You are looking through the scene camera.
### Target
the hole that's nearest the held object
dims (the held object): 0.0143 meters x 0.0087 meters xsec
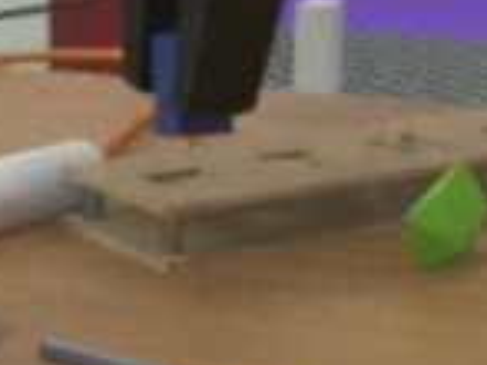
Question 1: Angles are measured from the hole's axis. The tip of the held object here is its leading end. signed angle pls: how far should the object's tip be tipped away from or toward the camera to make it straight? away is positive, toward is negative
+8.0°
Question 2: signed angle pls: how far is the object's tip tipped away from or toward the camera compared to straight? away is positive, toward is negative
-8.0°
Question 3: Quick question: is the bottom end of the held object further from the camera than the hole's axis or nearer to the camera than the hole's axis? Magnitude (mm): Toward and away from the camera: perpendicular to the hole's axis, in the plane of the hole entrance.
Can't tell exactly from this view: probably between 18.0 mm nearer and 5.0 mm nearer. A closer look or another angle would help.
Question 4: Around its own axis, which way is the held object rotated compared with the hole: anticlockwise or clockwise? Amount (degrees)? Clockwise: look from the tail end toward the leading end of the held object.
Clockwise, 0.2°
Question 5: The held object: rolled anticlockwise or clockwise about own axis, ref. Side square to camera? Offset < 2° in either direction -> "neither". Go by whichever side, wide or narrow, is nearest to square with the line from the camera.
Anticlockwise
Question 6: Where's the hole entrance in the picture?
[182, 176]
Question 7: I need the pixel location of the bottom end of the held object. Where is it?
[194, 135]
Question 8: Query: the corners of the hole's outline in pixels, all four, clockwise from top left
[138, 176], [198, 167], [226, 177], [165, 186]
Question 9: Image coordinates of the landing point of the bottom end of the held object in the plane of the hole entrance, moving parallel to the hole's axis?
[193, 189]
